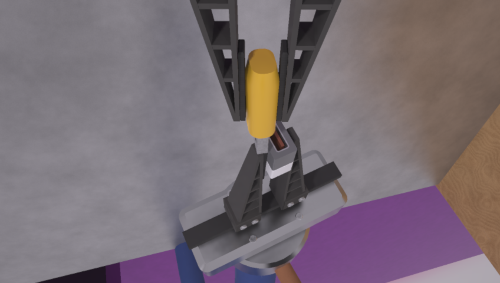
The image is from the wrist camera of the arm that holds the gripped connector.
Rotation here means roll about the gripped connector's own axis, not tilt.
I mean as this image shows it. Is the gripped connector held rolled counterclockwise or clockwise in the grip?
Counterclockwise
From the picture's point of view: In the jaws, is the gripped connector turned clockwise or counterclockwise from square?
Counterclockwise
